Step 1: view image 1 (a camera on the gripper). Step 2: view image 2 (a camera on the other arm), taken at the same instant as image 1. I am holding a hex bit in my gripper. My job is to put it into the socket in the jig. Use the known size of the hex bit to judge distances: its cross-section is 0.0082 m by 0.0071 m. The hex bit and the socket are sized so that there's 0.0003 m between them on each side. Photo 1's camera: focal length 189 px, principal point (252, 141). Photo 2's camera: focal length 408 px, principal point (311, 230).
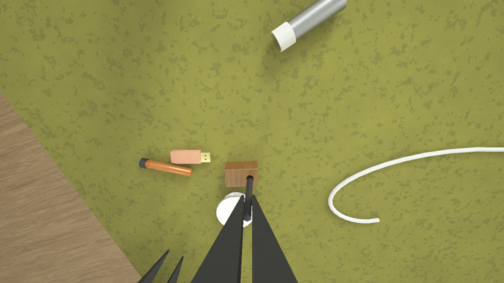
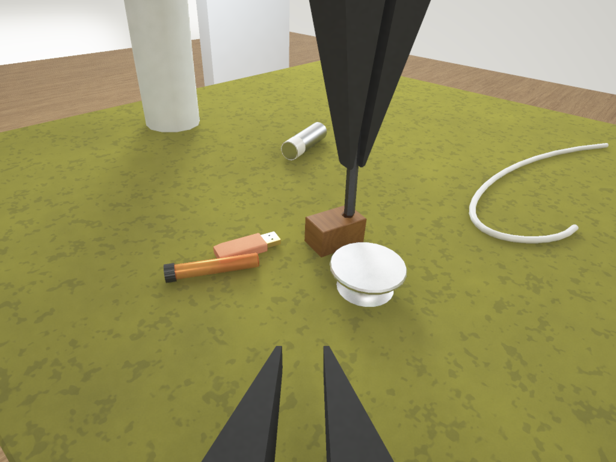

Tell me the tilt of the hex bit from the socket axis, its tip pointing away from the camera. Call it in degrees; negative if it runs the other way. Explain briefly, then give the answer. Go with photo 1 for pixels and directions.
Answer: If it were straight, the hex bit would be seen about 30° from end-on
It's seen about 29° from end-on
Its tail end leans 30 - 29 = 1° towards the camera, so its tip points away from the camera
Answer: 1
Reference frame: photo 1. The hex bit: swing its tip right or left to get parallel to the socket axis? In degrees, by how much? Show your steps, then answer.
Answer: Tip at (250, 180)
50 mm back along its center line: (247, 207)
If it were straight, that would be at (249, 208)
The difference has a component of 1.6 px left
At about 1.07 px/mm, that's 1.6 / 1.07 = 1.5 mm
Its tail end leans asin(1.5 / 50) = 2° that way, so its tip points right
Answer: 2° left
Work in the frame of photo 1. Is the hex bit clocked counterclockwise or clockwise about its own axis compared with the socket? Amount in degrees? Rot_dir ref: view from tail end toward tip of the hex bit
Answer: Hard to tell from this view: probably between 23° clockwise and 7° counterclockwise. I'd look again from closer, or from another side.
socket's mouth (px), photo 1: (249, 178)
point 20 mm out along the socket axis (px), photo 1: (249, 187)
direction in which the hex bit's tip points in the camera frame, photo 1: [0.03, -0.30, 0.95]
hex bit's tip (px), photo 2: (349, 213)
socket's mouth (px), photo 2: (347, 214)
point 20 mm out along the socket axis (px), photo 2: (350, 191)
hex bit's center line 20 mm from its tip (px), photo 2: (351, 190)
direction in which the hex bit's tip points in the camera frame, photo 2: [-0.01, 0.82, 0.57]
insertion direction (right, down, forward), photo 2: [-0.04, 0.82, 0.57]
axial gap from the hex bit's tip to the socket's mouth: 1.7 mm
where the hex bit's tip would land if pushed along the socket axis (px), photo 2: (349, 215)
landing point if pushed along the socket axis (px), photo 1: (250, 179)
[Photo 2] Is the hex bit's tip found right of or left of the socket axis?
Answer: right
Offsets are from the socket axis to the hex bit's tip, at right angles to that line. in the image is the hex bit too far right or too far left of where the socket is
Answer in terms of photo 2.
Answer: too far right
